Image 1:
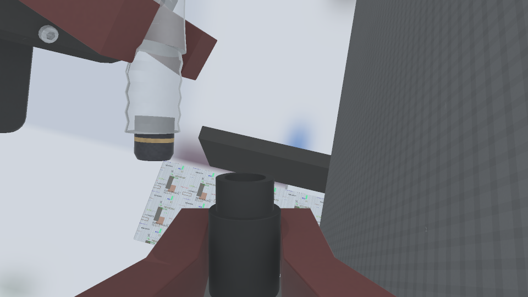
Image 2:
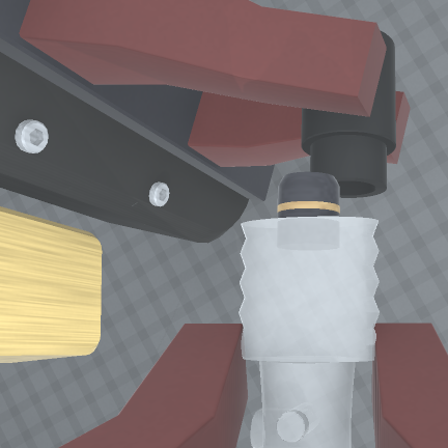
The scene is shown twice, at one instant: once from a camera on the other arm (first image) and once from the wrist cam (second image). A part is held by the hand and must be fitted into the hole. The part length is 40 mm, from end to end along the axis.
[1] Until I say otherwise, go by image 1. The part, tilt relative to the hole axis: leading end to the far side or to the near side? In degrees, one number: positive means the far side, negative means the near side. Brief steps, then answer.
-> Leading end at [154, 158]
20 mm back along its center line: [156, 59]
If it were straight, that would be at [151, 59]
The difference has a component of 0.3 px to the near side
At about 1.17 px/mm, that's 0.3 / 1.17 = 0.3 mm
Its back end leans asin(0.3 / 20) = 1° that way, so its leading end points to the far side
=> 1
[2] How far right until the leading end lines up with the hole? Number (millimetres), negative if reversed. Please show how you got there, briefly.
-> Leading end at [154, 158], hole at [245, 177]
Gap along the axis ≈ 3.6 mm
Pushed straight in, it lands at [154, 176]
Its miss has a component of 90.7 px left
Scale that way ≈ 4.93 px/mm
Offset = 90.7 / 4.93 = 18.4 mm
=> 18.4
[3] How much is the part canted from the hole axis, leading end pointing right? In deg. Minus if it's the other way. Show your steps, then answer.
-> Leading end at [154, 158]
20 mm back along its center line: [156, 59]
If it were straight, that would be at [151, 59]
The difference has a component of 5.2 px right
At about 5.29 px/mm, that's 5.2 / 5.29 = 1.0 mm
Its back end leans asin(1.0 / 20) = 3° that way, so its leading end points left
=> -3
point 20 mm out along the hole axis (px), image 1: [245, 79]
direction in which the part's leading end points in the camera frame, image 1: [-0.06, 0.99, 0.10]
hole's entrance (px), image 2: [348, 188]
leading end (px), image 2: [309, 178]
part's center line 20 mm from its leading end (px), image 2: [307, 341]
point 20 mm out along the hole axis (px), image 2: [347, 317]
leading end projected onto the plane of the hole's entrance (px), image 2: [309, 150]
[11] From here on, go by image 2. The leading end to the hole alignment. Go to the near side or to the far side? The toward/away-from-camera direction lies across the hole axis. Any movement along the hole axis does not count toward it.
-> far side
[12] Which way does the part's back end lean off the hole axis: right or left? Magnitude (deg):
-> right, 1 degree
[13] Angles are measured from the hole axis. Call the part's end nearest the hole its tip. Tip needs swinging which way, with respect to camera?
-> Away from the camera.
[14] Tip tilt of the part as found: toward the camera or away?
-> As found, the tip is tilted 3° toward the camera.
